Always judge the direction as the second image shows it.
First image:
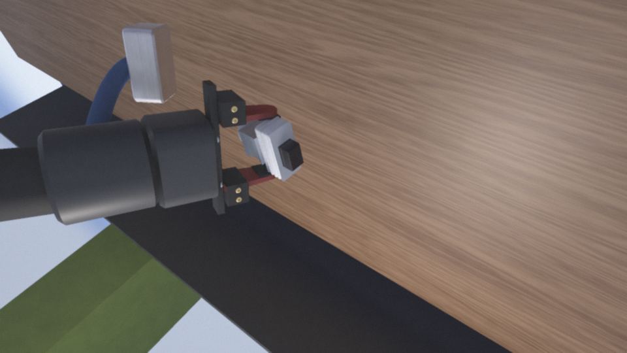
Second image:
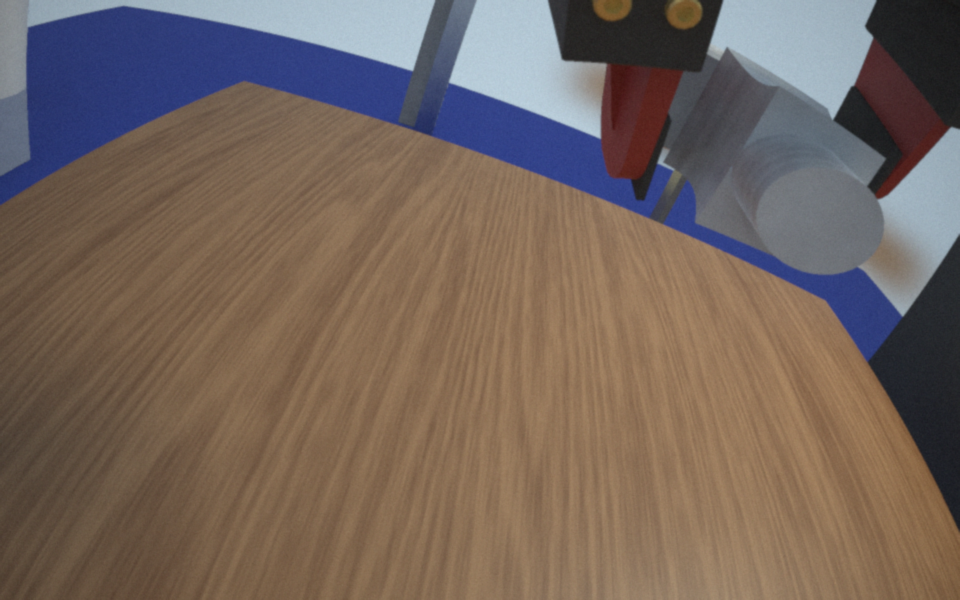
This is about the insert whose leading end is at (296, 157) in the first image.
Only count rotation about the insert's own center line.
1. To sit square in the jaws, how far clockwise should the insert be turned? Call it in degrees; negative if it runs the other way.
-18.4
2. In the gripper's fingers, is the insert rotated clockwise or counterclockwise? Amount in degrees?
clockwise, 18.4°
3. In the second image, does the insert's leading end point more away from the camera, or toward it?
away
